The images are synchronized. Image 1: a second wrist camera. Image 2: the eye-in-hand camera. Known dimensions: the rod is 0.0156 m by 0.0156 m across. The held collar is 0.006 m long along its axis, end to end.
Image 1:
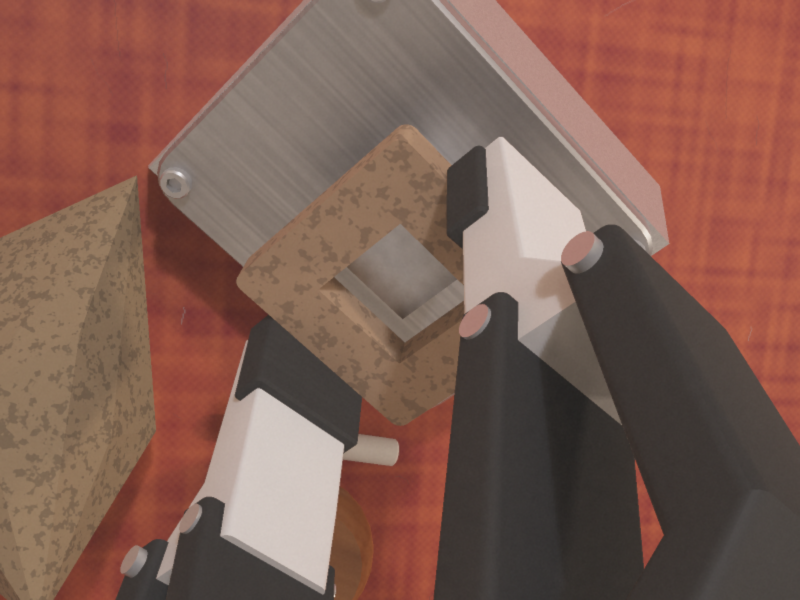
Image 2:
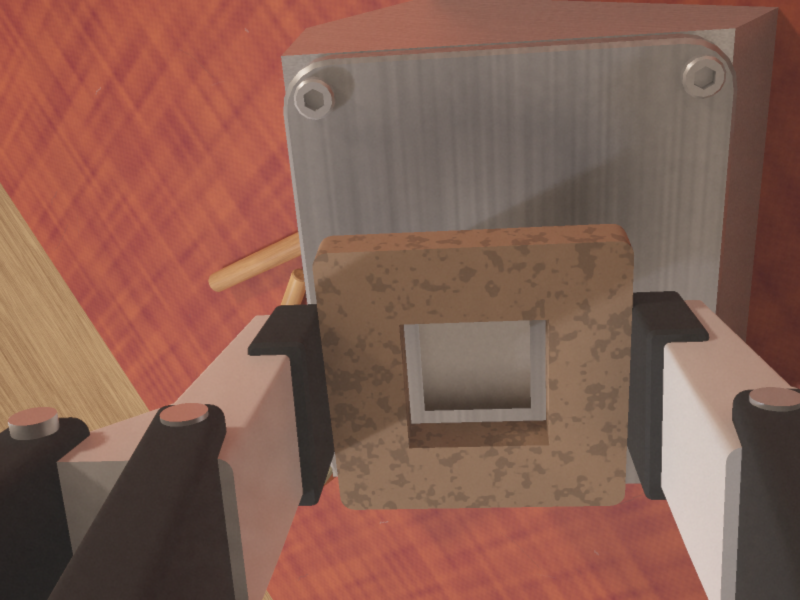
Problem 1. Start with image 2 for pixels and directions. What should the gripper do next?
It's lined up and straight, so push it straight on.
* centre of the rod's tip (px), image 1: [403, 266]
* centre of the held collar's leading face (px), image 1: [405, 277]
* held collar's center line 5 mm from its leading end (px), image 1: [401, 292]
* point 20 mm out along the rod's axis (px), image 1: [383, 333]
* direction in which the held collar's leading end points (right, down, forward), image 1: [0.16, -0.54, 0.82]
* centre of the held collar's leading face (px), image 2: [475, 363]
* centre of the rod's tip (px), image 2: [475, 363]
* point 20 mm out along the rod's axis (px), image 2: [476, 442]
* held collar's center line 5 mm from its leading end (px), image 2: [476, 381]
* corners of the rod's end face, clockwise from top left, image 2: [418, 316], [529, 313], [530, 408], [424, 411]
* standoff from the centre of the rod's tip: 0.19 cm
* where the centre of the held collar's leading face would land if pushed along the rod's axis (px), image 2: [475, 356]
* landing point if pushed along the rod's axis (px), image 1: [407, 271]
